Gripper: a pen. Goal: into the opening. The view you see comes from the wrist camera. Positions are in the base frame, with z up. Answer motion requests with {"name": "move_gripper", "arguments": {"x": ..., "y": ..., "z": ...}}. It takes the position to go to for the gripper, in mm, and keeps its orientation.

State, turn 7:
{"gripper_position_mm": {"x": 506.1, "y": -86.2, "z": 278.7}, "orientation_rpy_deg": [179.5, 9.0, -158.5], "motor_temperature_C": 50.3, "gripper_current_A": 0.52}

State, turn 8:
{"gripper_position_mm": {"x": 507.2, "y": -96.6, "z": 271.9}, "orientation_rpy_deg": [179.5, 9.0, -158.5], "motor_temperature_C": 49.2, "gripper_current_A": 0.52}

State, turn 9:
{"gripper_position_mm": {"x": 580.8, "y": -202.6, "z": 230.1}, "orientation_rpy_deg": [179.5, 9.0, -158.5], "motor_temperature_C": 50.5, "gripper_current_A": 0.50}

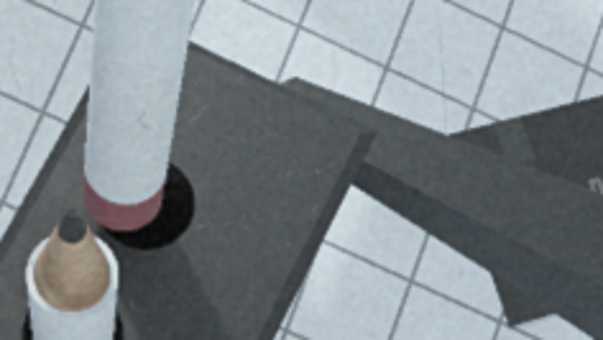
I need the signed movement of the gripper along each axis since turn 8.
{"x": 73.6, "y": -106.0, "z": -41.8}
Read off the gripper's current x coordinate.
580.8
